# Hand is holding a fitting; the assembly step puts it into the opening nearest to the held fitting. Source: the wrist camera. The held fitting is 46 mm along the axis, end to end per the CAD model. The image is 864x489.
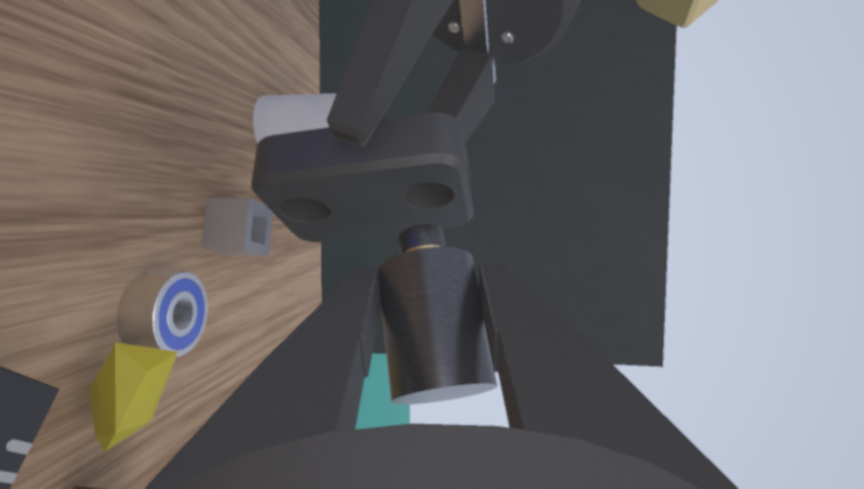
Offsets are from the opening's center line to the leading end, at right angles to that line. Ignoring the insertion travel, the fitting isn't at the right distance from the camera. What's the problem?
It's too far from the camera.
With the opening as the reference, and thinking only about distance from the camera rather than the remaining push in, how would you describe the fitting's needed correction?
Closer to the camera
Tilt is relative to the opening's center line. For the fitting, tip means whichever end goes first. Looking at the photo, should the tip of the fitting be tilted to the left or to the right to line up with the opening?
To the right.
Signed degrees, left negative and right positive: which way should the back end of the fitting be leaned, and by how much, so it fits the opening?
-6°
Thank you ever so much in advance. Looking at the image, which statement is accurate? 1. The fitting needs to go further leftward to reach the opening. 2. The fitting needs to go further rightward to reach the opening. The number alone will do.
2
